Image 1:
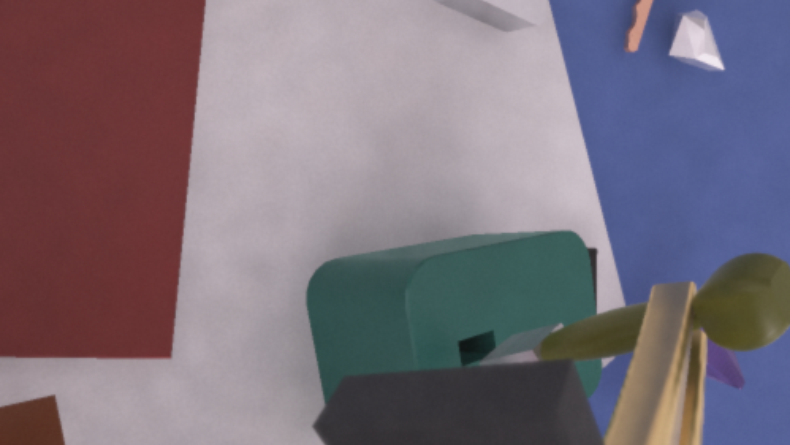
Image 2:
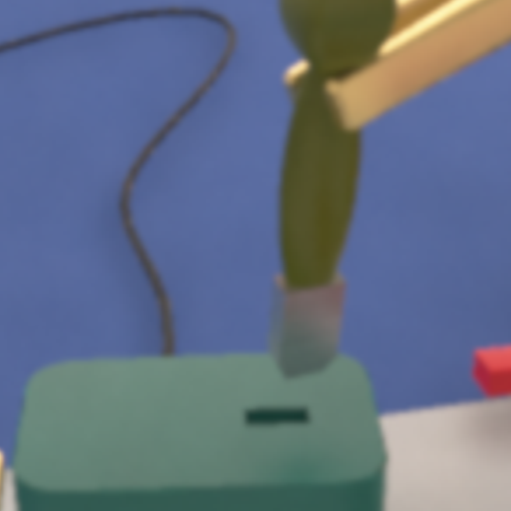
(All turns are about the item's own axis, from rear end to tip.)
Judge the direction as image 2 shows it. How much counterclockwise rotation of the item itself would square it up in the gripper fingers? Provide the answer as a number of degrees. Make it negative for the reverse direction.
9
